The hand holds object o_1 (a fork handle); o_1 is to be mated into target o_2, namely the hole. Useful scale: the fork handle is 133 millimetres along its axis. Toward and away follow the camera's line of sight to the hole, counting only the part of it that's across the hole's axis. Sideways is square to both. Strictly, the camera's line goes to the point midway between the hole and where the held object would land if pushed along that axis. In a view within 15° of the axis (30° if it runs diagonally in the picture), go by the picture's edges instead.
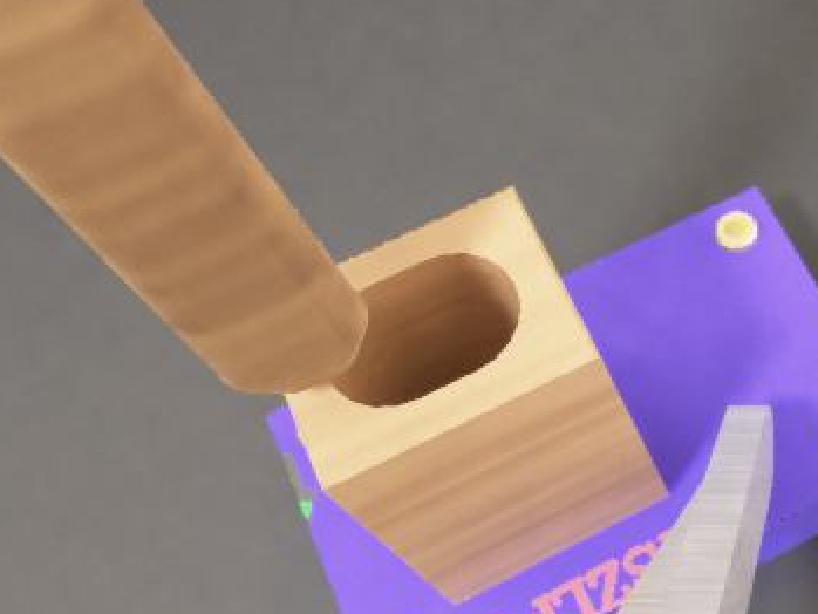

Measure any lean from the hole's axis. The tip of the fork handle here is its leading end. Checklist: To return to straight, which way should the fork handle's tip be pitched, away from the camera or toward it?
The tip should be pitched 6° away from the camera.
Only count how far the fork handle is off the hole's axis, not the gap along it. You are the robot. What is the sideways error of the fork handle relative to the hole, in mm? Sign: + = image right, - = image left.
-9.2 mm
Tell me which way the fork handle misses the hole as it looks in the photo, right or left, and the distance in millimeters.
Left, 9.2 millimeters
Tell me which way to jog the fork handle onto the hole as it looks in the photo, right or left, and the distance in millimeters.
Right, 9.2 millimeters
